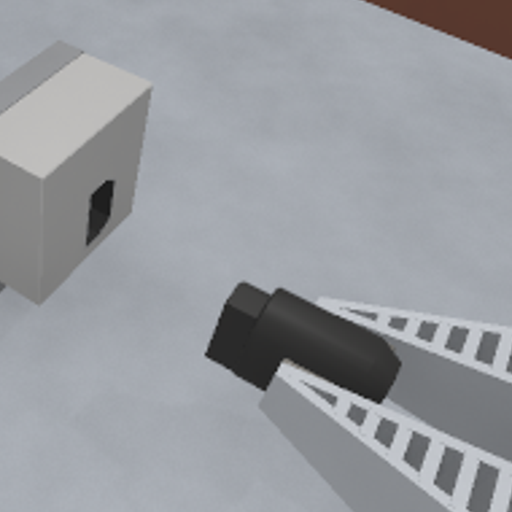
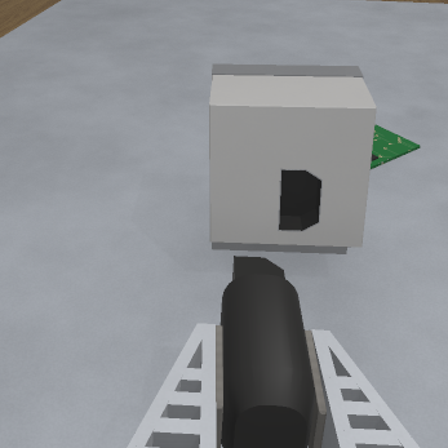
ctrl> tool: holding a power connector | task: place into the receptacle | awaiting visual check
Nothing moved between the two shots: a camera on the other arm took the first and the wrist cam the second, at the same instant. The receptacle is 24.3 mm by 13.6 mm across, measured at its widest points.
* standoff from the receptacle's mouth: 51.8 mm
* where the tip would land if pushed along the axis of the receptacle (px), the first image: (70, 227)
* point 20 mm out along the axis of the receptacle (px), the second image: (305, 237)
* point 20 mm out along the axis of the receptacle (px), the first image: (153, 239)
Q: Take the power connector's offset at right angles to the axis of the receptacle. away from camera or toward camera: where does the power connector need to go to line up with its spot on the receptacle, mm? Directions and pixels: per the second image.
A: away from camera, 7.5 mm
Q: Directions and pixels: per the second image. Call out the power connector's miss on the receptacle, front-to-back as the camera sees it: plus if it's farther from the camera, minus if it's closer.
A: -7.5 mm
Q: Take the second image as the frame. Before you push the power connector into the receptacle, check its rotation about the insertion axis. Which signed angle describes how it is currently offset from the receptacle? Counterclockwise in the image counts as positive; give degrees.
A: -3°
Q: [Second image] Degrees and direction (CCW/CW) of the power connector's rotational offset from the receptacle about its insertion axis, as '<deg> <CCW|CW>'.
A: 3 CW
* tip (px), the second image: (256, 293)
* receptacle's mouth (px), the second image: (300, 201)
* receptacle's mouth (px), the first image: (100, 210)
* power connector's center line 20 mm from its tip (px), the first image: (295, 352)
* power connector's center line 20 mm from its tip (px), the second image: (261, 355)
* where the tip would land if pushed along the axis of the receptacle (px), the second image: (252, 185)
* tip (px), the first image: (224, 315)
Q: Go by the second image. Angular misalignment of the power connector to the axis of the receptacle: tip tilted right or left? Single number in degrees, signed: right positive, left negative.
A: -2
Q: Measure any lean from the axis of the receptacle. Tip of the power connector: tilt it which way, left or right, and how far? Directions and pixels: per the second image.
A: 2° to the right
